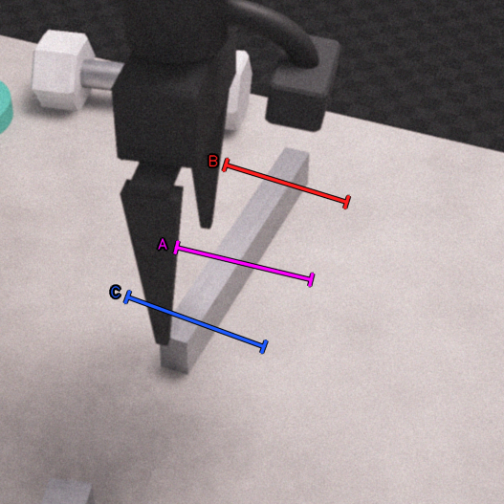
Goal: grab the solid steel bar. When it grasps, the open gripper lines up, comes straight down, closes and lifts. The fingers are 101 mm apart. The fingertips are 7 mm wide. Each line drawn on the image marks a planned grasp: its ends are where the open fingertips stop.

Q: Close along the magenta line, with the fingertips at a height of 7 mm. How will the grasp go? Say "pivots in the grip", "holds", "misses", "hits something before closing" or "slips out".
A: holds
